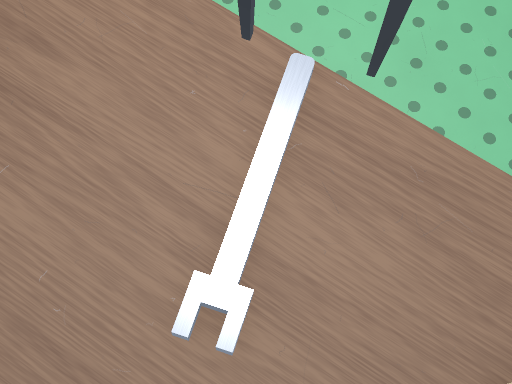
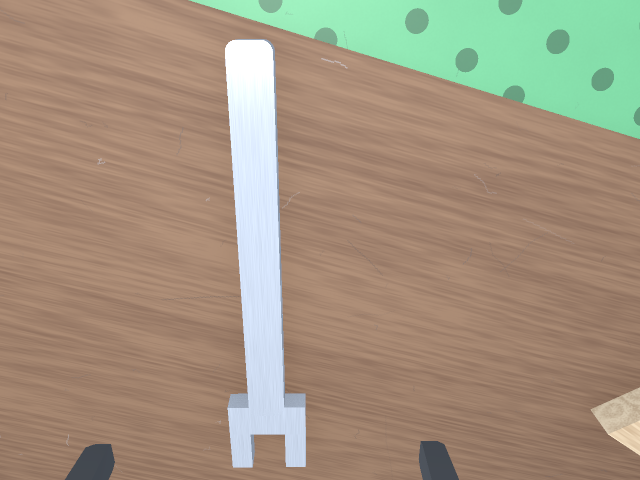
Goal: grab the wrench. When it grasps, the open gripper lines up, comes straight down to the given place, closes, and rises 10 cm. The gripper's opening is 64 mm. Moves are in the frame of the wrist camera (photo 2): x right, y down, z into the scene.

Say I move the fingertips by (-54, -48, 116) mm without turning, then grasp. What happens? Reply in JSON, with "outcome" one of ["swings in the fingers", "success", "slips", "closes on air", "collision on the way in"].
{"outcome": "collision on the way in"}
